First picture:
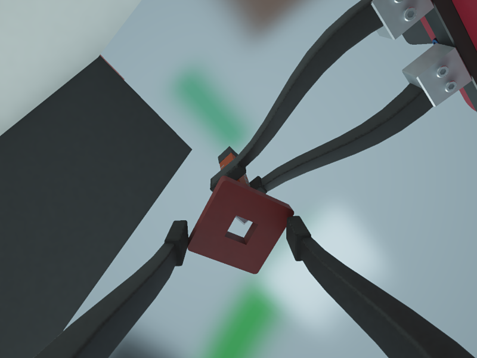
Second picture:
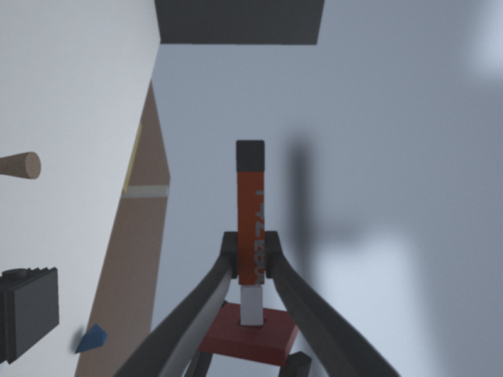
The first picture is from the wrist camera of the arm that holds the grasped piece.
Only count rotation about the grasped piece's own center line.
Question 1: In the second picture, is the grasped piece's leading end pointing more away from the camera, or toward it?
toward
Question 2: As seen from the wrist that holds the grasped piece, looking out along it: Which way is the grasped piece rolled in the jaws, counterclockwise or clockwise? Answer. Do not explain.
clockwise
